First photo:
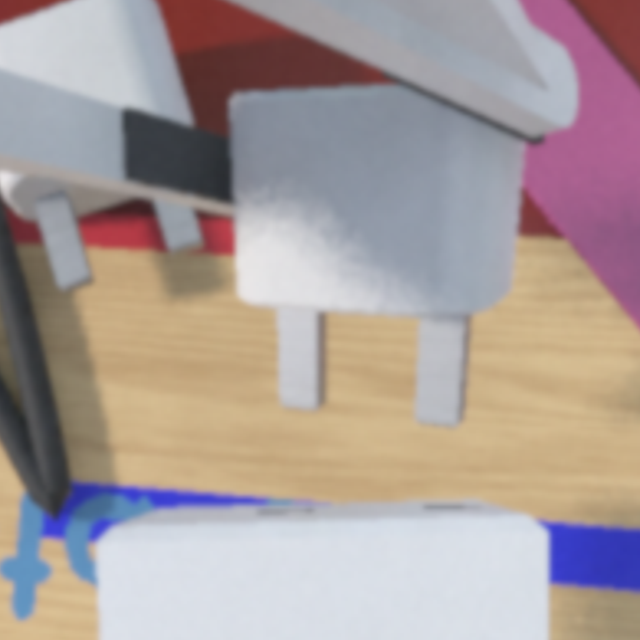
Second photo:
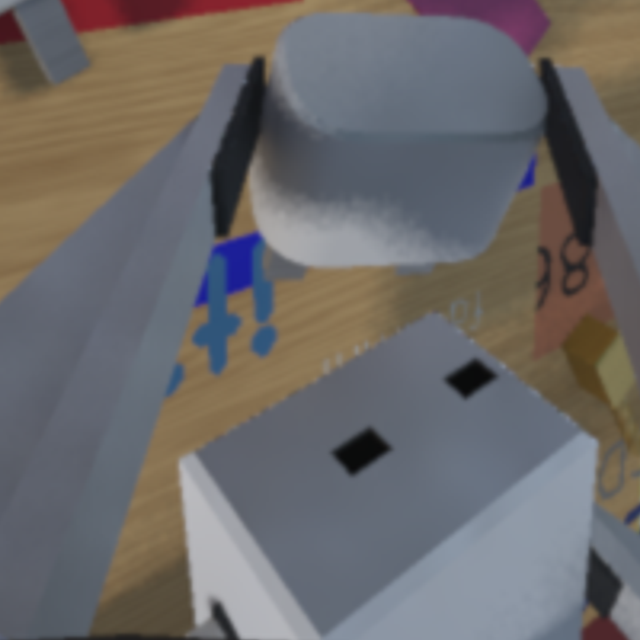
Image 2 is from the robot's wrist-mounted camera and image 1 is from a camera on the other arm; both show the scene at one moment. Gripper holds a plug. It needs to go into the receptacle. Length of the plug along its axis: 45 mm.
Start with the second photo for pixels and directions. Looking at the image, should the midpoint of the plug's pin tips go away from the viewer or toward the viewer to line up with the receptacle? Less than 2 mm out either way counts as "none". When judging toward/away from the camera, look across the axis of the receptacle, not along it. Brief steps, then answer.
The second photo: tip at (347, 268), receptacle at (418, 412)
The first photo: tip at (369, 414), receptacle at (368, 509)
Let g be the gap along the axis, d the offset away from the second photo's camera, and s the offset to the right in the second photo
s ≈ -11.1 mm
In the second photo it looks 20.5 mm out along the axis: 0.7 g + 0.72 d + 0.04 s = 20.5
In the first photo it looks 14.5 mm out along the axis: 1.0 g + 0.06 d - 0.04 s = 14.5
Solving: g = 13.1 mm, d = 16.4 mm
Final answer: toward
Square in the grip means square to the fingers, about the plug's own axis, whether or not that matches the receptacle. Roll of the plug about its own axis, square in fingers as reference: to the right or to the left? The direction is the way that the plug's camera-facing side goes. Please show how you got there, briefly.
Across its tip, its midline runs from (262, 272) to (426, 264)
Square in the fingers, that would run from (263, 253) to (430, 283)
So it's rolled about 14° to the right
Final answer: right
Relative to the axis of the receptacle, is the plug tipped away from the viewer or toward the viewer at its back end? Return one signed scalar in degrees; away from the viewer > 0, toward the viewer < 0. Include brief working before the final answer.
If it were straight, the plug would be seen about 52° from end-on
It's seen about 37° from end-on
Its back end leans 52 - 37 = 15° toward the viewer, so its tip points away from the viewer
Final answer: -15
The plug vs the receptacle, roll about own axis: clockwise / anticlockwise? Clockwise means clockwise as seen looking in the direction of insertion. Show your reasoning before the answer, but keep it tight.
Across its tip, its midline runs from (262, 272) to (426, 264)
Matched to the receptacle, that would run from (274, 304) to (411, 236)
So it's rolled about 24° clockwise
Final answer: clockwise
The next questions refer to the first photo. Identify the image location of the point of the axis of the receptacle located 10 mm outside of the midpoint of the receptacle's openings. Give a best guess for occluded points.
(366, 433)
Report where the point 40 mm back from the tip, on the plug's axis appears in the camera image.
(375, 128)
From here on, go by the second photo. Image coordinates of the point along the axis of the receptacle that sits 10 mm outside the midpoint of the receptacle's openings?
(419, 359)
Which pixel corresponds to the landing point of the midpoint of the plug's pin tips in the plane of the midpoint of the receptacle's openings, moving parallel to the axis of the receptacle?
(348, 333)
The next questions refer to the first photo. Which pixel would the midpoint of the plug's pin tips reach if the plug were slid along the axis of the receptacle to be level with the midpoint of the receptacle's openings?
(370, 500)
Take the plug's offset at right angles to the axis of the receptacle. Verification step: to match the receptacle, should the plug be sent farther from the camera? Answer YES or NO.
NO
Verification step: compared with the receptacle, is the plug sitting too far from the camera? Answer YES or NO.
YES
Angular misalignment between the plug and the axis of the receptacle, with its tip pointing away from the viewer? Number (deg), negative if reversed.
21
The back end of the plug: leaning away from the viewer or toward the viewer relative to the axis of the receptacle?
toward
